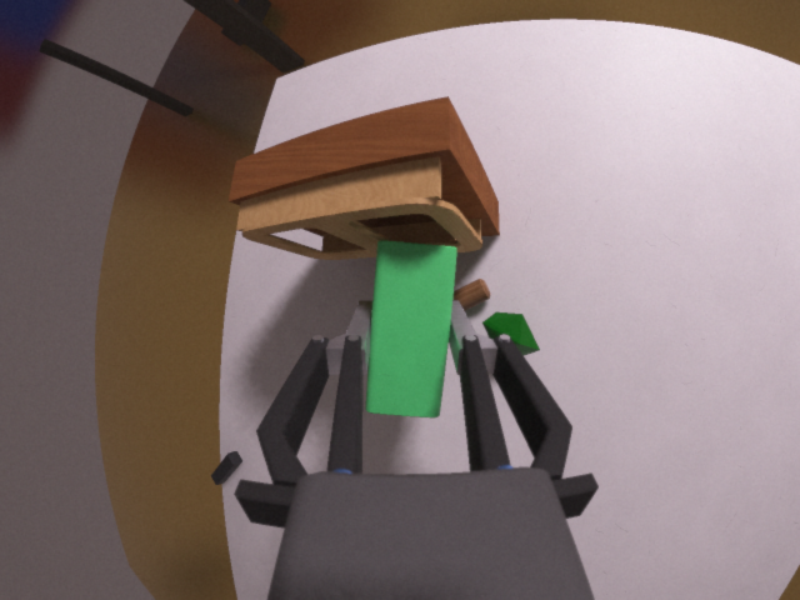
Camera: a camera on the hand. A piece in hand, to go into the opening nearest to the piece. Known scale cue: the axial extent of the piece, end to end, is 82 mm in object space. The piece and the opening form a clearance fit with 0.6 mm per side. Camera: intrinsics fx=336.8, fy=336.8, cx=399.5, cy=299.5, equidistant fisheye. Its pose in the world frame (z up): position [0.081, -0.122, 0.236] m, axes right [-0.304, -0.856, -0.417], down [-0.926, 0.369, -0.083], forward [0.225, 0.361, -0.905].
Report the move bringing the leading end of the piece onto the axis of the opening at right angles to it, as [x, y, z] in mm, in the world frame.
[0.5, 1.3, 4.3]
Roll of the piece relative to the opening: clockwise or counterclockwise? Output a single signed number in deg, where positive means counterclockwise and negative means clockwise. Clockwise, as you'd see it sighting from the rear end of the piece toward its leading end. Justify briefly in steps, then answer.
Across its leading end, its midline runs from x=382, y=245 to x=448, y=251
Matched to the opening, that would run from x=386, y=247 to x=447, y=250
So it's rolled about 25° clockwise
So: -25
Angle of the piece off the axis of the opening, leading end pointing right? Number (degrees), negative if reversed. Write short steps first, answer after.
Leading end at x=415, y=248
50 mm back along its center line: x=407, y=340
If it were straight, that would be at x=412, y=342
The difference has a component of 5.0 px left
At about 1.87 px/mm, that's 5.0 / 1.87 = 2.7 mm
Its rear end leans asin(2.7 / 50) = 3° that way, so its leading end points right
So: 3
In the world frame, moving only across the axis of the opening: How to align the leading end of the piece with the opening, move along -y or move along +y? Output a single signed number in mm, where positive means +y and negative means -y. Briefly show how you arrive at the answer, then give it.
Move right ≈ -3.0 mm, along [-0.34, -0.86, -0.39]
Move farther from the camera ≈ -3.4 mm, along [0.14, 0.36, -0.92]
y: -3.0 × -0.86 + -3.4 × 0.36 = 1.4 mm
So: 1.4
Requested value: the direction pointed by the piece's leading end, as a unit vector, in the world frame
[0.88, -0.47, 0.11]
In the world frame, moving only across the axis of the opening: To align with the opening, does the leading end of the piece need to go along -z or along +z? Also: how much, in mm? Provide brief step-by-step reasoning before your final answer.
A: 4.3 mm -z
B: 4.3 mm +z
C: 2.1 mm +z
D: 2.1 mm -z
Move right ≈ -3.0 mm, along [-0.34, -0.86, -0.39]
Move farther from the camera ≈ -3.4 mm, along [0.14, 0.36, -0.92]
z: -3.0 × -0.39 + -3.4 × -0.92 = 4.3 mm
So: B
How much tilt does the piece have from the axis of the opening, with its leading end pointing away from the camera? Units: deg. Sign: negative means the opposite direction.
-8
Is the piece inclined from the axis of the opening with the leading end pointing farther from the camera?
No
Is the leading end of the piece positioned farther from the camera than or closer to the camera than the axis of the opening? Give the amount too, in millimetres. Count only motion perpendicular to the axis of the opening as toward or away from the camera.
Hard to tell from this view: somewhere between 3.0 mm closer and 8.0 mm farther. A closer look or another angle would help.
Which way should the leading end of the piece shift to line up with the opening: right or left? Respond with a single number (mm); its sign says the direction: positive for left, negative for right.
3.0
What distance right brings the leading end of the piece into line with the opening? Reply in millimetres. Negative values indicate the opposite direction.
-3.0
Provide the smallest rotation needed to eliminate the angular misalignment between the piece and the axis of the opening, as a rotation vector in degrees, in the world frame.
[2, 6, 6]
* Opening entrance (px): x=410, y=235
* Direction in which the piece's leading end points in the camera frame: [0.08, -0.99, -0.07]
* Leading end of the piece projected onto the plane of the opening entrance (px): x=416, y=237
